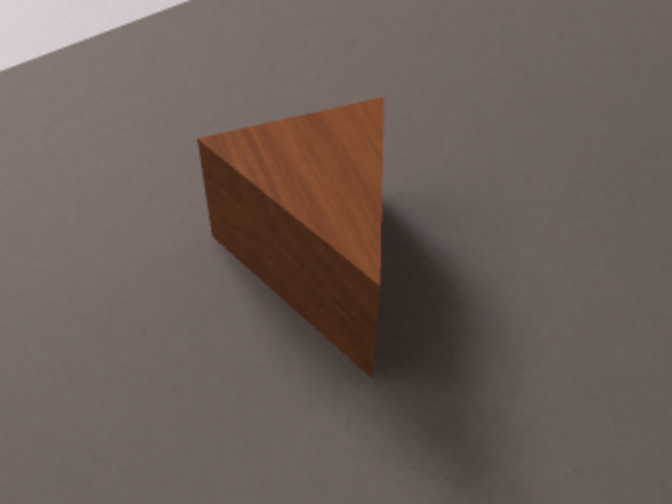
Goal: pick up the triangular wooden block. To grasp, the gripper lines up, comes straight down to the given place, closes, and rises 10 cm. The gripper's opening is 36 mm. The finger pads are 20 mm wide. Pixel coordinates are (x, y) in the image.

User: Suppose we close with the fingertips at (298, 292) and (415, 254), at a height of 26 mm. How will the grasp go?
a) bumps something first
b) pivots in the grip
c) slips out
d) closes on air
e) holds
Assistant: e
